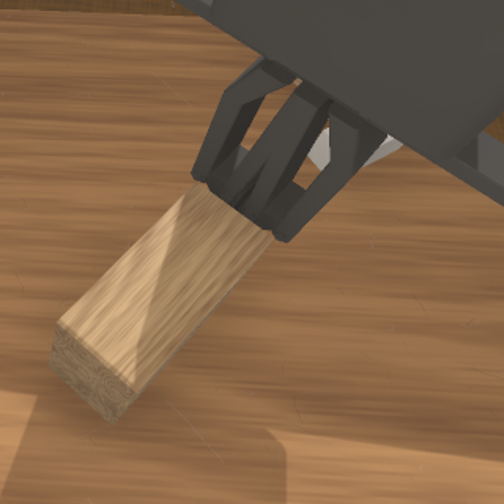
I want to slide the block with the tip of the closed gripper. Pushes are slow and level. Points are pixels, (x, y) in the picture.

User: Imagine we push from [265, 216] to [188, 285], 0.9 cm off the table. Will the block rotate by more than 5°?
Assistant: No
